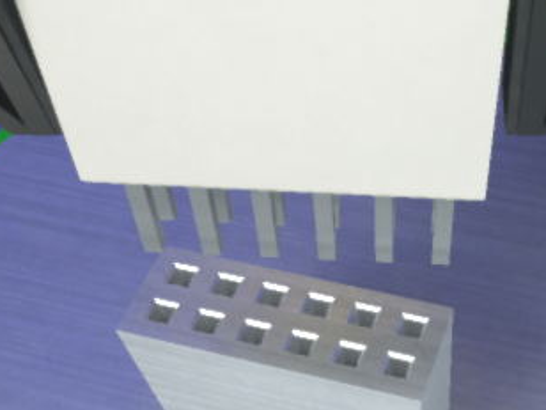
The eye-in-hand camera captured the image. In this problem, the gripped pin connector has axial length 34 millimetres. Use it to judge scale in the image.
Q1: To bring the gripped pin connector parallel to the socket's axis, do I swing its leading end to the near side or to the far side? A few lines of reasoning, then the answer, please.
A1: Leading end at (302, 237)
10 mm back along its center line: (289, 122)
If it were straight, that would be at (280, 135)
The difference has a component of 14.2 px to the far side
At about 8.48 px/mm, that's 14.2 / 8.48 = 1.7 mm
Its tail end leans asin(1.7 / 10) = 10° that way, so its leading end points to the near side
Final answer: far side

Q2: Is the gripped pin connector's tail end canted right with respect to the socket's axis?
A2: yes

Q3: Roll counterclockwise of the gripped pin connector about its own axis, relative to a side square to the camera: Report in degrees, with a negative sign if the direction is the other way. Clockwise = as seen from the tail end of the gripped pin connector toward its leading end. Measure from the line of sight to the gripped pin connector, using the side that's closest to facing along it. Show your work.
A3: Across its leading end, its midline runs from (153, 230) to (448, 243)
Square to the camera, that would run from (149, 244) to (445, 230)
So it's rolled about 9° clockwise
Final answer: -9

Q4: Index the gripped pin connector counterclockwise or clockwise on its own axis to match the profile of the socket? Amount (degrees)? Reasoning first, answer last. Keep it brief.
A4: Across its leading end, its midline runs from (153, 230) to (448, 243)
Matched to the socket, that would run from (167, 208) to (443, 267)
So it's rolled about 16° counterclockwise
Final answer: clockwise, 16°

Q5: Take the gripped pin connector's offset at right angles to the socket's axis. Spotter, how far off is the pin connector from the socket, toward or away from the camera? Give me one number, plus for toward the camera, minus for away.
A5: -1.0 mm

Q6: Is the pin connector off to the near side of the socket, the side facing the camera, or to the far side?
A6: far

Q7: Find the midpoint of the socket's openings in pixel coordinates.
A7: (285, 318)

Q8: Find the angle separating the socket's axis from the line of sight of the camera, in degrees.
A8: 43°
